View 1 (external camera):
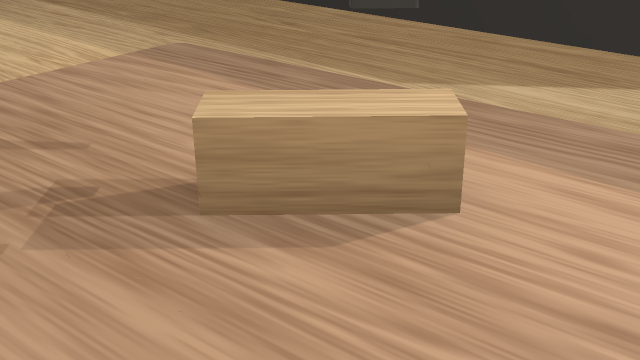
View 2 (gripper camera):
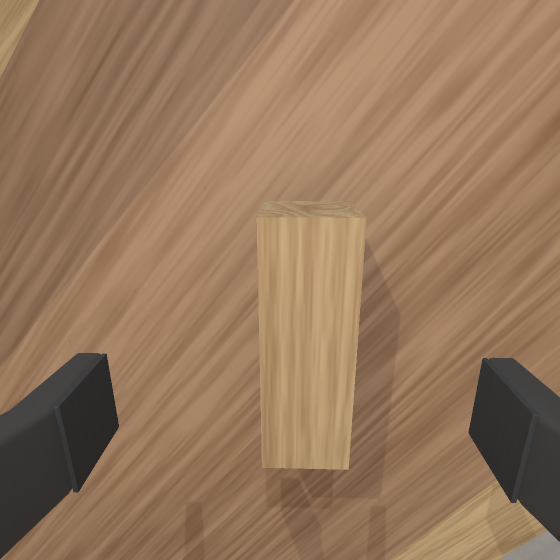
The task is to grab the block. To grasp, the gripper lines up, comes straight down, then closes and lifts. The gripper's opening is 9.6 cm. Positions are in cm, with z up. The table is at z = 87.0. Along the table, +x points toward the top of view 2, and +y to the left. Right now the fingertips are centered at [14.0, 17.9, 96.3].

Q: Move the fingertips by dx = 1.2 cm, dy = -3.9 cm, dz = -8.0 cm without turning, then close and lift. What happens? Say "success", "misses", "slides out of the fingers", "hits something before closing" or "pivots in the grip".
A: hits something before closing

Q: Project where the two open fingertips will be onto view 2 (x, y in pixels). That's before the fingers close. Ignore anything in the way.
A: [271, 264] and [486, 265]

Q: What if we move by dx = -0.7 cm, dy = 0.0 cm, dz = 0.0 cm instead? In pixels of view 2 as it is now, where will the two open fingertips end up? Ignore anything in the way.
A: [117, 414] and [470, 420]

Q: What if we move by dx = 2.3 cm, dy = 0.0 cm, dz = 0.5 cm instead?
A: [90, 320] and [501, 324]

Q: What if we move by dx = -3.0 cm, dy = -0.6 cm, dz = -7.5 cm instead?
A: [203, 350] and [406, 352]

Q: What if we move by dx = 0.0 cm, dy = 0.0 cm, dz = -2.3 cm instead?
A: [144, 349] and [442, 353]

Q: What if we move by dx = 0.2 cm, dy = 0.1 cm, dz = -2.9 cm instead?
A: [147, 335] and [435, 338]

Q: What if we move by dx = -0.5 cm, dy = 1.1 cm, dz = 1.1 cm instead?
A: [52, 433] and [444, 440]

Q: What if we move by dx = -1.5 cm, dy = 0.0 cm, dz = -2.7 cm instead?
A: [154, 380] and [431, 384]
